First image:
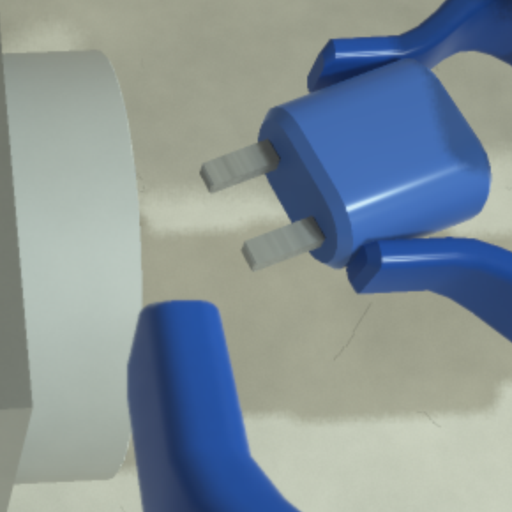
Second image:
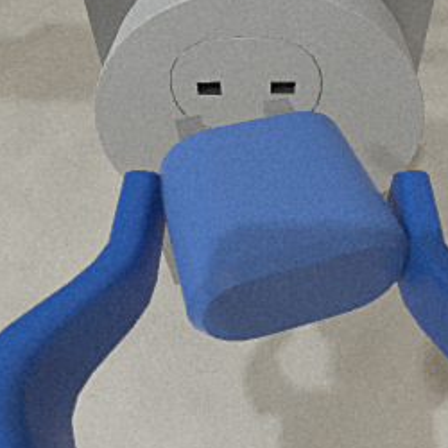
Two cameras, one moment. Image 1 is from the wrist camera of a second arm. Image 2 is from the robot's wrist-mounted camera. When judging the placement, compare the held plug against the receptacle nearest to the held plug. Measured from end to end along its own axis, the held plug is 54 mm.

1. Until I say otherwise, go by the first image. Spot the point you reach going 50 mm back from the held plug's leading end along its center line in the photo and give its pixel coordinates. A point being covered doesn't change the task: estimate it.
(425, 142)
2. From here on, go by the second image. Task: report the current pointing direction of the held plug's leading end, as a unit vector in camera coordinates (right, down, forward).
[-0.30, -0.71, 0.63]
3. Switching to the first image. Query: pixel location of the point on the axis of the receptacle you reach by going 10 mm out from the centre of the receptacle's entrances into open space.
(151, 239)
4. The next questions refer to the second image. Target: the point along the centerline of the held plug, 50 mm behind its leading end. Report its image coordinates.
(299, 277)
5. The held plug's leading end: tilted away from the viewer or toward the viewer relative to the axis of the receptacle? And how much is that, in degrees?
away, 7.4 degrees
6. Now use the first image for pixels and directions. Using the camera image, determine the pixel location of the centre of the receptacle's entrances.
(110, 241)
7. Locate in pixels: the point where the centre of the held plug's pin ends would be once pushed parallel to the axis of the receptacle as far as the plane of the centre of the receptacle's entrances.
(119, 222)
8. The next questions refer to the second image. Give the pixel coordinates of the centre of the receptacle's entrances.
(245, 87)
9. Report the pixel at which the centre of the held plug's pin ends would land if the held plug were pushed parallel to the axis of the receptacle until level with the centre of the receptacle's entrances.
(237, 55)
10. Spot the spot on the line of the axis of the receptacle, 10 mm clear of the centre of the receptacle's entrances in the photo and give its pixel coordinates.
(244, 110)
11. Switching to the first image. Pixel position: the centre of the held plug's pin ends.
(225, 217)
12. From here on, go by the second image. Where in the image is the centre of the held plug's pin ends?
(232, 113)
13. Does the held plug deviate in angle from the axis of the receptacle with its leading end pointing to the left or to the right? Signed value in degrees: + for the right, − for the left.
-16.5
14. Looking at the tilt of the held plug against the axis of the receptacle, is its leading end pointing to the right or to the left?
left
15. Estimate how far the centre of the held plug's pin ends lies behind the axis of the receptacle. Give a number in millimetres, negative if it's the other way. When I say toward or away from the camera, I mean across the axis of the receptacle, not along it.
-11.7
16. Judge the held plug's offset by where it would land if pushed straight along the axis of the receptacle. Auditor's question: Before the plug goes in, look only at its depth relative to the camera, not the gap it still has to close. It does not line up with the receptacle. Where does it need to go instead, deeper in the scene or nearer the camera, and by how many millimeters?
Deeper in the scene, 11.7 mm
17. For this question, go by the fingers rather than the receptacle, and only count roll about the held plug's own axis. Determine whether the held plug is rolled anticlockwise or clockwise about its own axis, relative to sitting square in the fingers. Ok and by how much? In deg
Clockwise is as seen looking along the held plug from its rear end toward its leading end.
anticlockwise, 0.8 degrees
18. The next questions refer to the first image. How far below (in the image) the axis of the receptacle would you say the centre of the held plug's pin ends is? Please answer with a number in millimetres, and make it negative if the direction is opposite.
-4.2
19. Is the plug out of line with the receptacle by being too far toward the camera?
Yes
